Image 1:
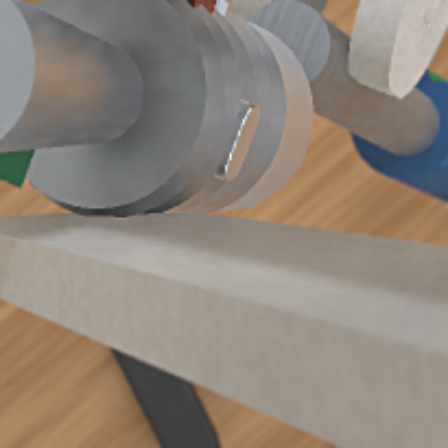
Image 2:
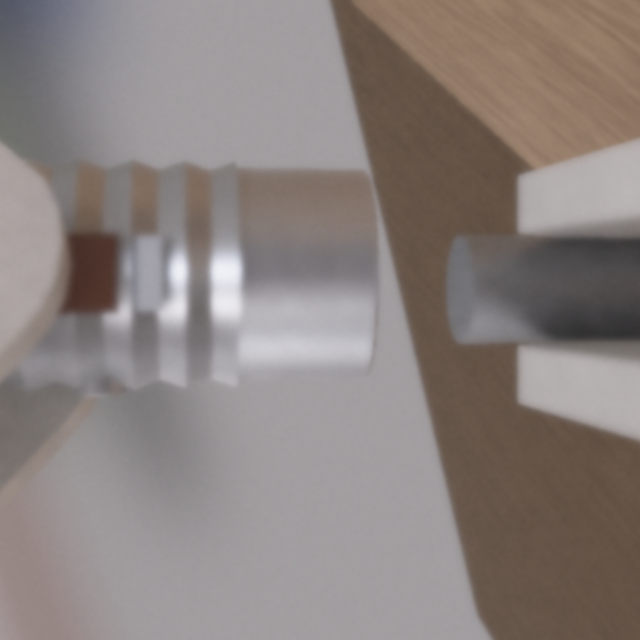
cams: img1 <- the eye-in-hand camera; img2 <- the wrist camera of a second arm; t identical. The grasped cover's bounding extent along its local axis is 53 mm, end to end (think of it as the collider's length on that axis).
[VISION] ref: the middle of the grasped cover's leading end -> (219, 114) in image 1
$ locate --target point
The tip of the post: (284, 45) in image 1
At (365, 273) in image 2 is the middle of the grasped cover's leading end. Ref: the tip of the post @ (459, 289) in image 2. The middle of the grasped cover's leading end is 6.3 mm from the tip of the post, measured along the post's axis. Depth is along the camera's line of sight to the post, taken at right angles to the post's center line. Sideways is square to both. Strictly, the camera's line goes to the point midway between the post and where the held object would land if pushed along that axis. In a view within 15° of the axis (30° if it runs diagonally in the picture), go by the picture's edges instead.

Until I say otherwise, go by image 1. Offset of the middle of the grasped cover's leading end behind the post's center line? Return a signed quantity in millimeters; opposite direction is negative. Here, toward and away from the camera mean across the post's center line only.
0.4
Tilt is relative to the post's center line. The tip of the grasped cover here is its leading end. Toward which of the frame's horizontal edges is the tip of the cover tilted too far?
Toward the top edge
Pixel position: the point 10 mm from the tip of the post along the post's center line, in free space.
(256, 27)
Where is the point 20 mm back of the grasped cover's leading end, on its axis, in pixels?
(143, 101)
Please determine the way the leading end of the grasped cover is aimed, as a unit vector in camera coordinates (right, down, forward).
[0.43, 0.08, 0.90]
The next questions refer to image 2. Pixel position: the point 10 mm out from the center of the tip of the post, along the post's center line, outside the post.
(341, 289)
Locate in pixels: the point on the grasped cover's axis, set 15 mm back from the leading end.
(190, 274)
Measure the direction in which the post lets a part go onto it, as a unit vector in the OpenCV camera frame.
[0.95, 0.00, 0.32]
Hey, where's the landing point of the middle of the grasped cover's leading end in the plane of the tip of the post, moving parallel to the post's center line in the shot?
(434, 273)
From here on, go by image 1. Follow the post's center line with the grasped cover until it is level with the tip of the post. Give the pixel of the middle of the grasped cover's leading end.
(238, 122)
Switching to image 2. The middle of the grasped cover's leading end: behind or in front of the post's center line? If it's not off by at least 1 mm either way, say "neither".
Behind
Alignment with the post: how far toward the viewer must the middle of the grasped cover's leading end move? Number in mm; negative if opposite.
8.7
